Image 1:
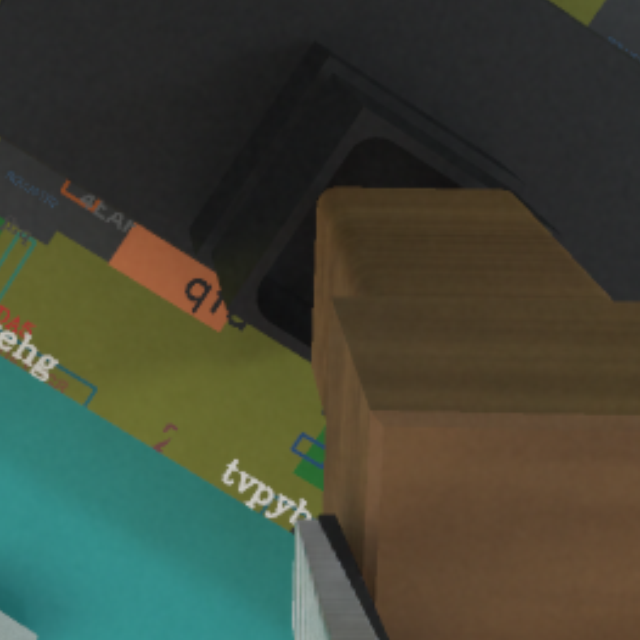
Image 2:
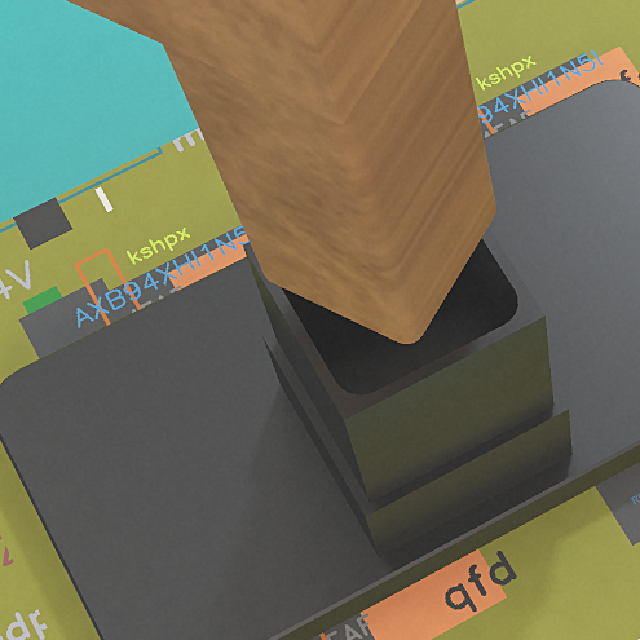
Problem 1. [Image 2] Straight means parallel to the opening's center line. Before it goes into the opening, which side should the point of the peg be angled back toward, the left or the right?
It should be angled back toward the left.

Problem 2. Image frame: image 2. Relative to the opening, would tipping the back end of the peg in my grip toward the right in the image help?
Yes

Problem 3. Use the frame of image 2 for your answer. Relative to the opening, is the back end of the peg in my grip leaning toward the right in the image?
No

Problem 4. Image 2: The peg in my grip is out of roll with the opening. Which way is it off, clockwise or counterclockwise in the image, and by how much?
Counterclockwise, by 32.2°.

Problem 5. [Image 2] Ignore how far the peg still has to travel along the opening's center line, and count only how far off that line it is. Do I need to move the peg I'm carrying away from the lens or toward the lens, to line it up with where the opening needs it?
I need to move it toward the lens.
